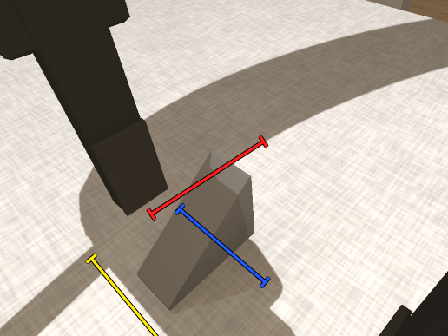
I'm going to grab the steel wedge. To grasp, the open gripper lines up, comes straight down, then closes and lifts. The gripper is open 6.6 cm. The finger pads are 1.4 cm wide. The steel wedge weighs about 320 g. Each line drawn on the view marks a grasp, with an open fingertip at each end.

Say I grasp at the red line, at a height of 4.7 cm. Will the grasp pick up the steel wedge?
No.
